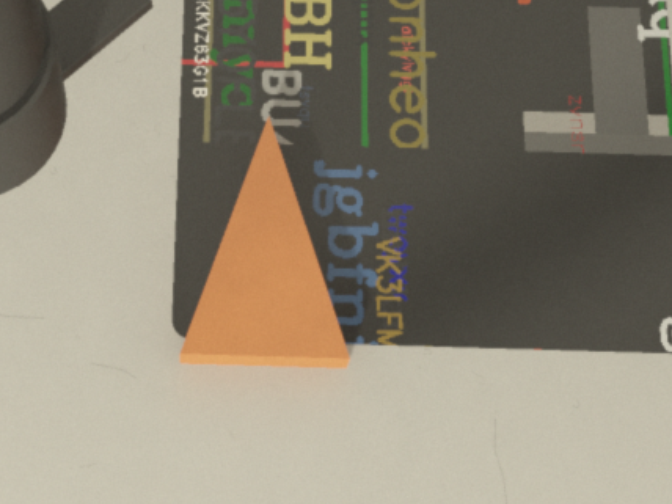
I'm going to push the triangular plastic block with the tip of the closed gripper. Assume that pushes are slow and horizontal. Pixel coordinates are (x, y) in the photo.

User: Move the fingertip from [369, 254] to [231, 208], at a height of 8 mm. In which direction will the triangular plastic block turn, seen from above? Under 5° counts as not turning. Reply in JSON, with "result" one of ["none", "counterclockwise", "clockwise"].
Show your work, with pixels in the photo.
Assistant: In the photo, it goes mostly left.
The center of mass is at [265, 278].
The push's line passes above the center of mass.
Pushing left, above the center of mass, turns it counterclockwise.
Answer: {"result": "counterclockwise"}
